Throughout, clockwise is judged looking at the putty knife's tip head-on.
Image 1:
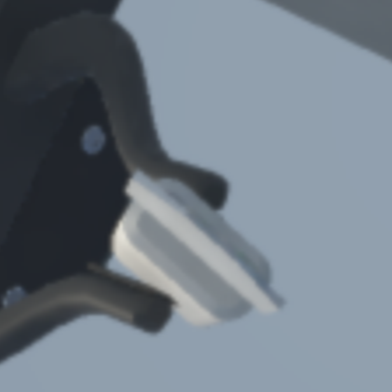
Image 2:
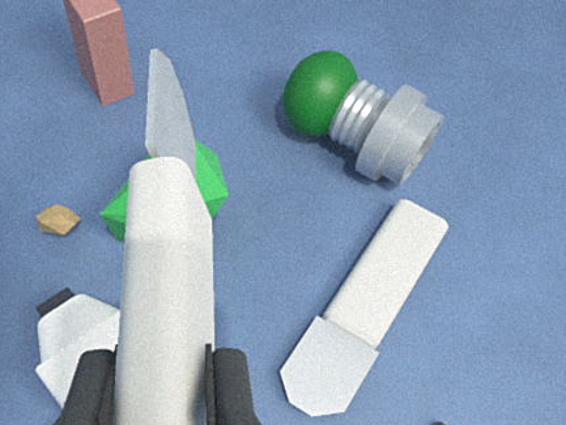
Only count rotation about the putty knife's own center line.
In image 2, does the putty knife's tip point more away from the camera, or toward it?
Away
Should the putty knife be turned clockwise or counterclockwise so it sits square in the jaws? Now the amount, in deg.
16° counterclockwise
